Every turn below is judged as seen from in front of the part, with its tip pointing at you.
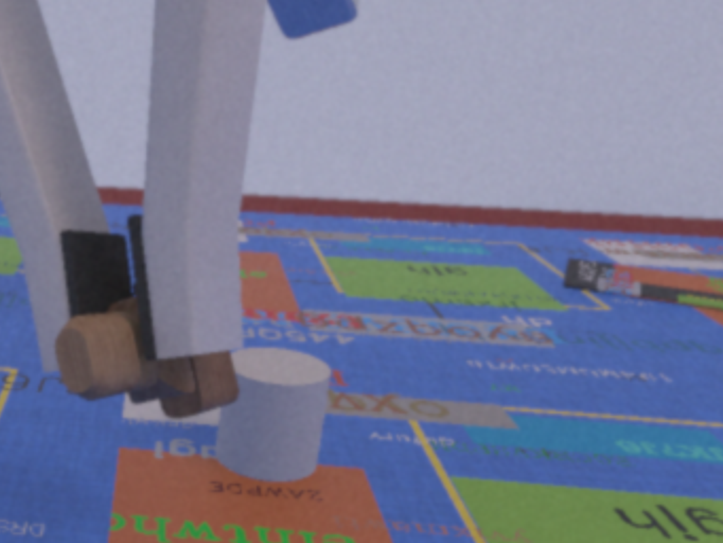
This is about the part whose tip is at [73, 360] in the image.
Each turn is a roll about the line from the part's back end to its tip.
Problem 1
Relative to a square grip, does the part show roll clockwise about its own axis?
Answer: No
